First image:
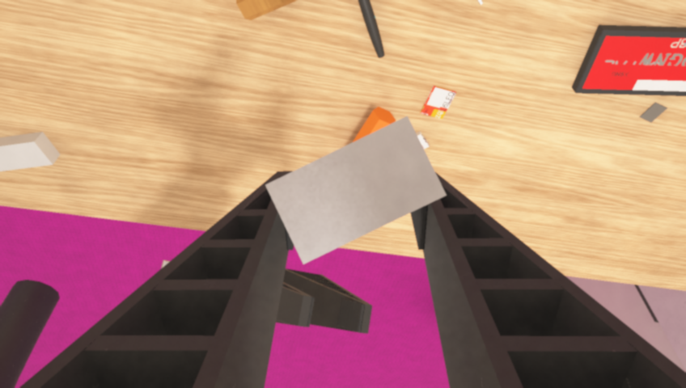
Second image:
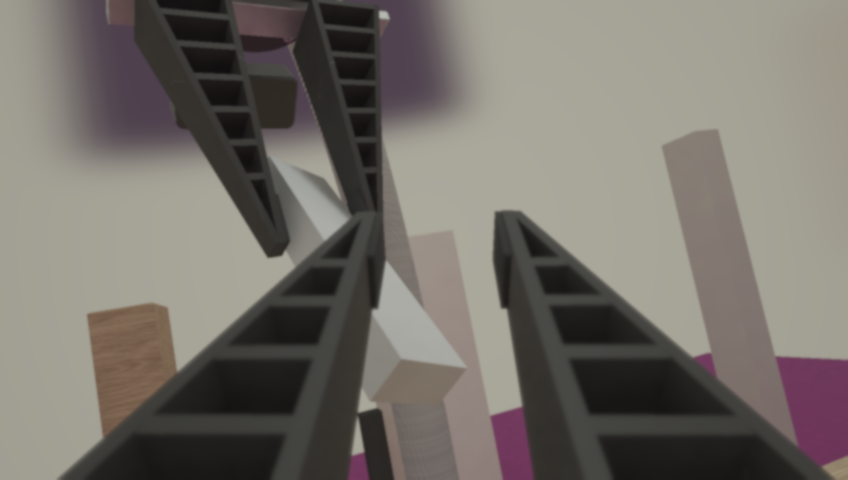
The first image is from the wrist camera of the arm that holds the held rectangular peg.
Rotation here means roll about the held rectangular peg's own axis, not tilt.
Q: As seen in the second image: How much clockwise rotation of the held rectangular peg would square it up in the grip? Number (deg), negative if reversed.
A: -25
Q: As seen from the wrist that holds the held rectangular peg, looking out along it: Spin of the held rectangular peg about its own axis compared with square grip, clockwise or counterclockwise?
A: counterclockwise
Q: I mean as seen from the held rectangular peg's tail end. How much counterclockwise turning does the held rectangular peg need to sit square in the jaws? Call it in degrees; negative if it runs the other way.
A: -25
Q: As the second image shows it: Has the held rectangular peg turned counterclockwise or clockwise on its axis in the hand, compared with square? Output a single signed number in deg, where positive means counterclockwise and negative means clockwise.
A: -25
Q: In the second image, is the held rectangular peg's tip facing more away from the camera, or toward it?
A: toward
